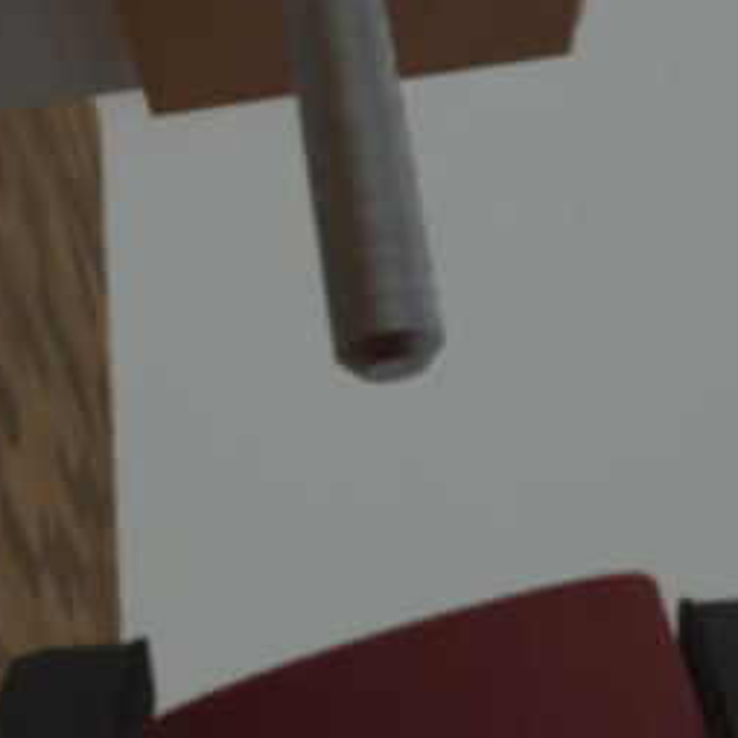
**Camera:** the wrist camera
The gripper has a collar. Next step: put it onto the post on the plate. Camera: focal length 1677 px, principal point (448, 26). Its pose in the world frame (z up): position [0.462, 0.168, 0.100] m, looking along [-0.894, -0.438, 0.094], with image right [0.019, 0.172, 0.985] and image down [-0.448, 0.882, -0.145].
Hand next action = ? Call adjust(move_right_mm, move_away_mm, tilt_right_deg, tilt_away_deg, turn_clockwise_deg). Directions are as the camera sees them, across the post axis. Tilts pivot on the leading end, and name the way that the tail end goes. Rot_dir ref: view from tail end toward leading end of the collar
adjust(2.2, 1.2, -6, -4, 0)
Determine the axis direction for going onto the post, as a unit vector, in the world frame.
[-0.05, -1.00, 0.00]
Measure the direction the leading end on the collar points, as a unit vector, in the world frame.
[0.01, -0.99, -0.11]
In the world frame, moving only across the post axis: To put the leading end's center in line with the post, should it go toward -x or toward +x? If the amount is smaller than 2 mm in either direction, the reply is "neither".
neither
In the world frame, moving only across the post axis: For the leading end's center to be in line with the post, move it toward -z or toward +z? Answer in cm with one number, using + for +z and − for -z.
0.22
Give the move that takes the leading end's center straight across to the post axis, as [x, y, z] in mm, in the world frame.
[-1.1, 0.1, 2.2]
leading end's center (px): (398, 656)
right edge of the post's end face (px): (427, 364)
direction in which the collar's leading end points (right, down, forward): [-0.28, -0.87, 0.41]
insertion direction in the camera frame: [-0.17, -0.86, 0.49]
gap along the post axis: 1.57 cm
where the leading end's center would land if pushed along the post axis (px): (355, 370)
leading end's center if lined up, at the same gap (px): (439, 652)
